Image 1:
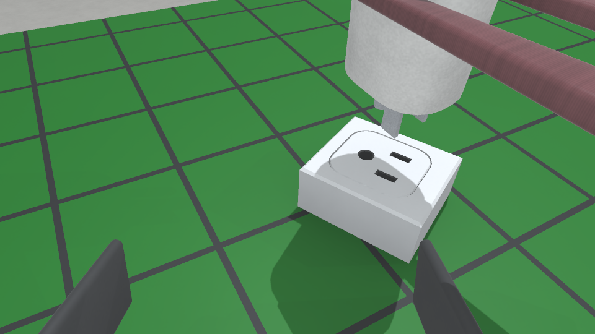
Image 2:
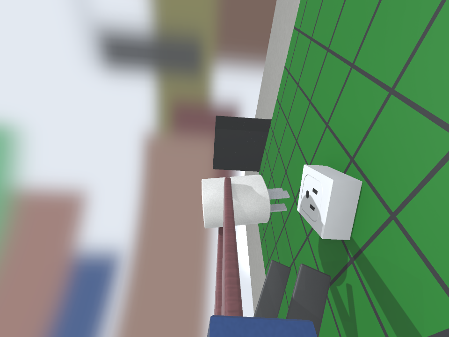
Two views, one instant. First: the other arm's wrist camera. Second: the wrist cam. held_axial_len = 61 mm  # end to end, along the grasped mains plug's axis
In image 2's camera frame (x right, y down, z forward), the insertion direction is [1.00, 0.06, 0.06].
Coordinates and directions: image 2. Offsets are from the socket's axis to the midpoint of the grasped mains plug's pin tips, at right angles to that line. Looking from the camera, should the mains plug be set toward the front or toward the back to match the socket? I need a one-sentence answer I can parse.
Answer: It should be set toward the back.
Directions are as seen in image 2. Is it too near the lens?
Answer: Yes
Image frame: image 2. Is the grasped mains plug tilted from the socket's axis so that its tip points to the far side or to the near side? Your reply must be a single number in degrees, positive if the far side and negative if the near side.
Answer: 0
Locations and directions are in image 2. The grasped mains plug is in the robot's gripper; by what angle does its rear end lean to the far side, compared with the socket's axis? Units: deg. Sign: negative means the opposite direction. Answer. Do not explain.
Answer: 0
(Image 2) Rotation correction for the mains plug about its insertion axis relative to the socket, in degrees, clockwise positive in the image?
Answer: -21
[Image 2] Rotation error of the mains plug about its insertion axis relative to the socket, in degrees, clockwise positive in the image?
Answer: +21
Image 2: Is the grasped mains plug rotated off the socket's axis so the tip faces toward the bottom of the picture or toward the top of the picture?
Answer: up
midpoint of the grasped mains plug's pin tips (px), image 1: (392, 116)
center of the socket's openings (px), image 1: (380, 160)
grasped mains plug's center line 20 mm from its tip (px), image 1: (404, 66)
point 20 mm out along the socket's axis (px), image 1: (390, 115)
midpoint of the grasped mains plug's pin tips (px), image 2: (284, 195)
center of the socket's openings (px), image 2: (310, 197)
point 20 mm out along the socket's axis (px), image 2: (284, 195)
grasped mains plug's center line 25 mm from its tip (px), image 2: (251, 198)
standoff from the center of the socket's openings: 20.1 mm
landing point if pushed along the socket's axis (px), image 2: (311, 197)
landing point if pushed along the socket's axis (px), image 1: (382, 161)
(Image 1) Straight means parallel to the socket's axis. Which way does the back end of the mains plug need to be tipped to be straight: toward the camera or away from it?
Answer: The back end needs to be tipped away from the camera.
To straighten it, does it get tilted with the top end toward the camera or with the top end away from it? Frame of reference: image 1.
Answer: Top away
